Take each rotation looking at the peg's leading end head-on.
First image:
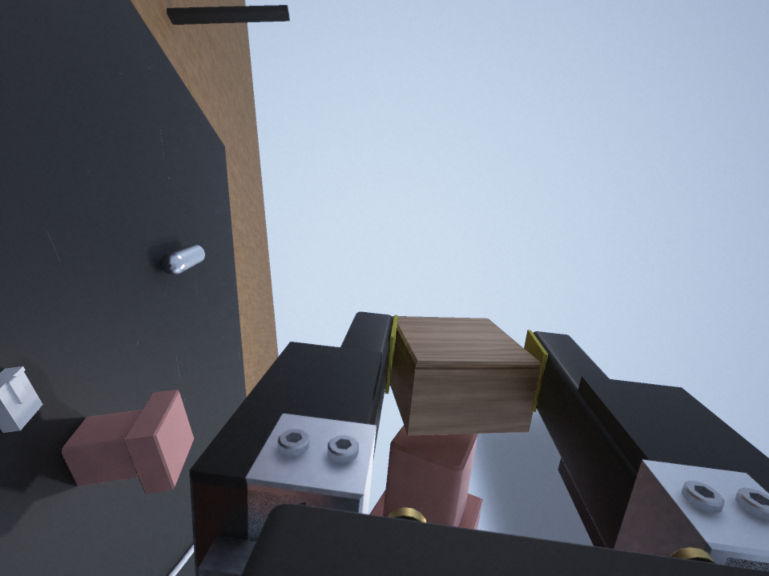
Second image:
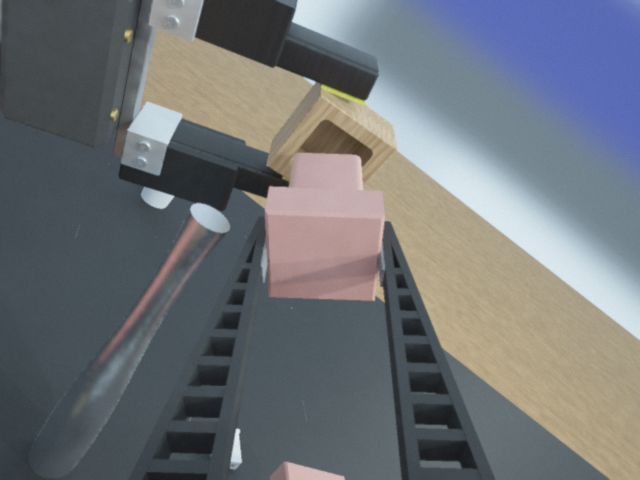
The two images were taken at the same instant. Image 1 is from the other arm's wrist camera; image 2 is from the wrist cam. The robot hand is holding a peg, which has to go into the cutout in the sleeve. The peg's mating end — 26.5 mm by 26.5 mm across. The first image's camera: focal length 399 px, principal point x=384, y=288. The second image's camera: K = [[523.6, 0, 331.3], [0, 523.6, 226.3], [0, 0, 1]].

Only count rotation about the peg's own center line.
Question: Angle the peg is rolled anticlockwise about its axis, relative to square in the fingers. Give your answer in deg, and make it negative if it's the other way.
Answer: 0
